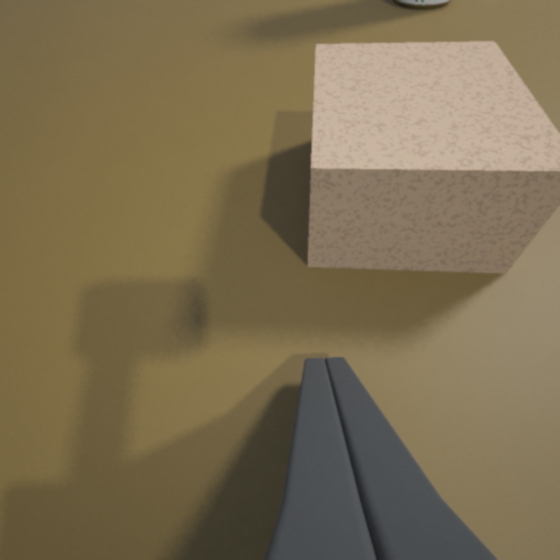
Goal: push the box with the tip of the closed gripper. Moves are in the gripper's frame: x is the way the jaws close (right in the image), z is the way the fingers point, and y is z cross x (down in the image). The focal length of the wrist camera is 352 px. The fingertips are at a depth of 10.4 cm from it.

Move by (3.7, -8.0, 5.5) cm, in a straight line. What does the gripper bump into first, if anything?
The box
